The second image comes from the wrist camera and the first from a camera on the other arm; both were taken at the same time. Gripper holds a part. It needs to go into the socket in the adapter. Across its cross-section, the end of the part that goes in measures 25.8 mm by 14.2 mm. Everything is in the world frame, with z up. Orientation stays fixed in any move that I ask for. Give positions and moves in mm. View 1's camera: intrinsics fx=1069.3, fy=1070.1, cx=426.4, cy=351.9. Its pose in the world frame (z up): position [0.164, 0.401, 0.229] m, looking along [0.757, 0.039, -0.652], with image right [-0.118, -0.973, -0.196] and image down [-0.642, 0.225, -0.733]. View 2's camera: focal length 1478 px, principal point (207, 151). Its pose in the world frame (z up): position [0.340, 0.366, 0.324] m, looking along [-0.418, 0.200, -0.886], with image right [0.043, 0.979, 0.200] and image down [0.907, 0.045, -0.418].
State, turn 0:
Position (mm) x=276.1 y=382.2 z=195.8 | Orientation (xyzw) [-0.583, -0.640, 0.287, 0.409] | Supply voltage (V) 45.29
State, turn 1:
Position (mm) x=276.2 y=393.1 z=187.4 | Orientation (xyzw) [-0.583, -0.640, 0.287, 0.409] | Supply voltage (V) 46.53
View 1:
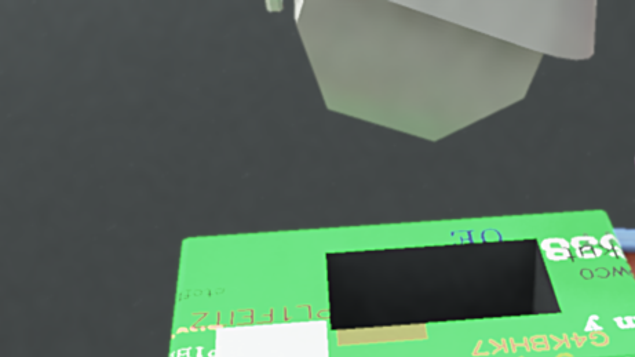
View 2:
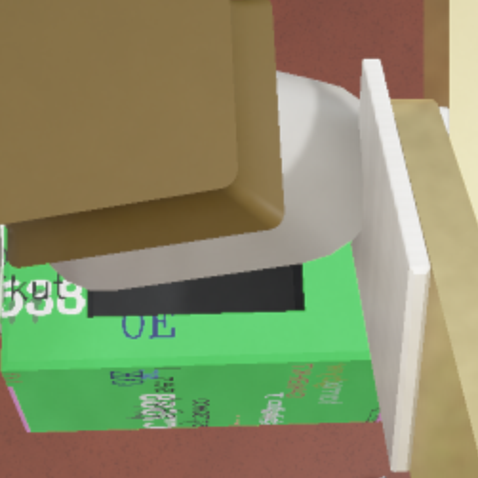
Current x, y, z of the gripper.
x=276.2 y=393.1 z=187.4
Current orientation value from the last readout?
[-0.583, -0.640, 0.287, 0.409]
